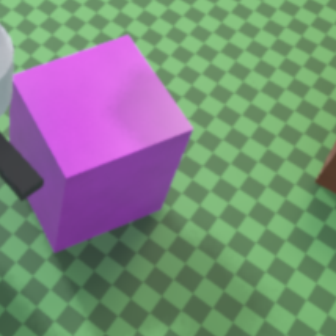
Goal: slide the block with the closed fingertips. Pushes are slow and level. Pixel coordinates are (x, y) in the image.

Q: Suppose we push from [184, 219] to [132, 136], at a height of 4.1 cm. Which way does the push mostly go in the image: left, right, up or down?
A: up

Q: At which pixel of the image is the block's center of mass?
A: [90, 146]

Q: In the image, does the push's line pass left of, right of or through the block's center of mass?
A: Right of it

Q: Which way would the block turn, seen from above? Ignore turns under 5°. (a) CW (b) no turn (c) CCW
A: c
